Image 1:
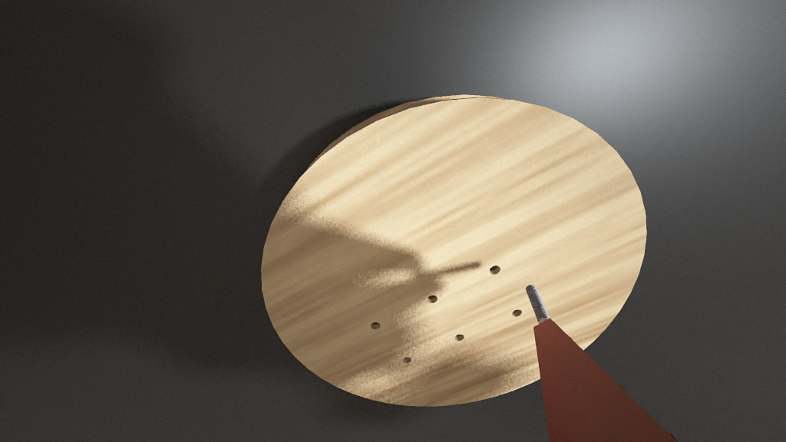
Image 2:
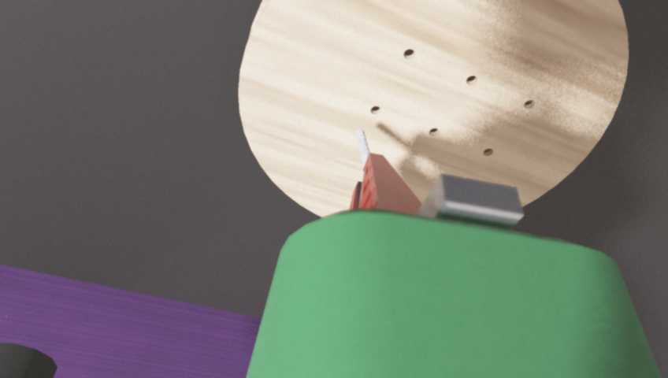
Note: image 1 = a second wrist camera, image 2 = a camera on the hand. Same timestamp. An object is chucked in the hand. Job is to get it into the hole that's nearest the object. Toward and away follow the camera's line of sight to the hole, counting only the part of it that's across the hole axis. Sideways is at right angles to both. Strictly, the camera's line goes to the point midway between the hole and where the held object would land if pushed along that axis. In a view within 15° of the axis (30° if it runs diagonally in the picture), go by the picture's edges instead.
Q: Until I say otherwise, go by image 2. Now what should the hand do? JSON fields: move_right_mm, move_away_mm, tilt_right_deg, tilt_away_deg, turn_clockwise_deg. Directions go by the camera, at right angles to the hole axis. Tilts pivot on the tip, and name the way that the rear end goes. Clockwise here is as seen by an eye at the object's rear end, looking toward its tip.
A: {"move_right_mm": 5.7, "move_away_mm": 1.7, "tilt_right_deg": -9, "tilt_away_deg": -5, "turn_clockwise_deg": 0}

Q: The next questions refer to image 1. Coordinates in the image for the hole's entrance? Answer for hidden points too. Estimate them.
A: (494, 270)

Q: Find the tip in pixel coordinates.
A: (530, 288)

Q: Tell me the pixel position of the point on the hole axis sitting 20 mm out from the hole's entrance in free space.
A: (522, 316)

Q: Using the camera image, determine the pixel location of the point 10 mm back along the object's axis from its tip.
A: (543, 317)

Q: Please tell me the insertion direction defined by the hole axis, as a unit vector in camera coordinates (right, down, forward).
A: [-0.06, -0.48, 0.88]

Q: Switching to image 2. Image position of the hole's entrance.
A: (375, 110)

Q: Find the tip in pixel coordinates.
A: (359, 132)

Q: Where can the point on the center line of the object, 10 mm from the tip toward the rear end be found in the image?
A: (365, 154)

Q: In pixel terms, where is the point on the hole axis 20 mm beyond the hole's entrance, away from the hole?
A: (378, 148)

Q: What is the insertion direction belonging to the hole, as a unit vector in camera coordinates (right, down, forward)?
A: [0.01, -0.71, 0.71]

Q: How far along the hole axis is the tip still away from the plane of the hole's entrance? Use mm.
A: 13.8 mm

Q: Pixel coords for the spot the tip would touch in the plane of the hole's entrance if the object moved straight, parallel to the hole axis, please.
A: (358, 107)

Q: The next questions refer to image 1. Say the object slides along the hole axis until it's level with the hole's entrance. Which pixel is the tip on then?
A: (510, 259)
